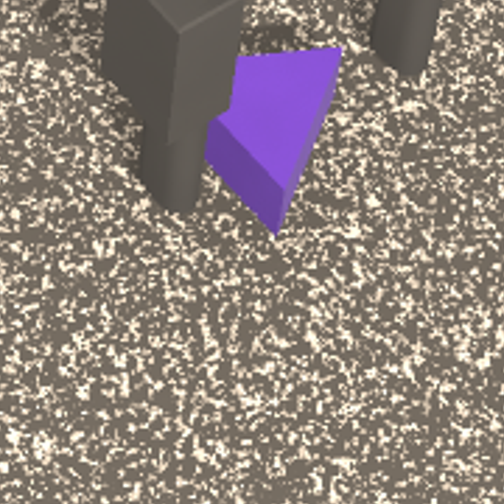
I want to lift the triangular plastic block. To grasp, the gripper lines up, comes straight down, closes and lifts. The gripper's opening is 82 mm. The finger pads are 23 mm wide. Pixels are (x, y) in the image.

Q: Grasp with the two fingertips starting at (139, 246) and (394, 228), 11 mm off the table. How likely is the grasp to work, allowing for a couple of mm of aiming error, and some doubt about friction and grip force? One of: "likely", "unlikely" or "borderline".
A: borderline
